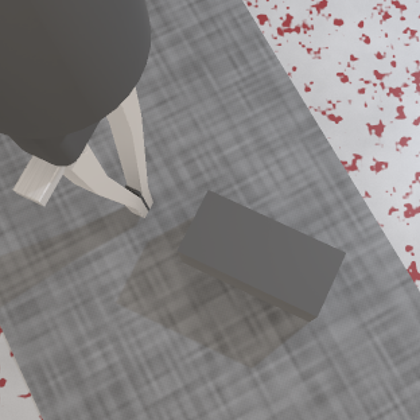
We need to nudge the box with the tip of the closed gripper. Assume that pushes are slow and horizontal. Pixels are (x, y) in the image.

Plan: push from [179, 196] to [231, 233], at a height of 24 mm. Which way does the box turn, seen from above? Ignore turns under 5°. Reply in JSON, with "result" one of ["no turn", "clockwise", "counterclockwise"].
{"result": "no turn"}
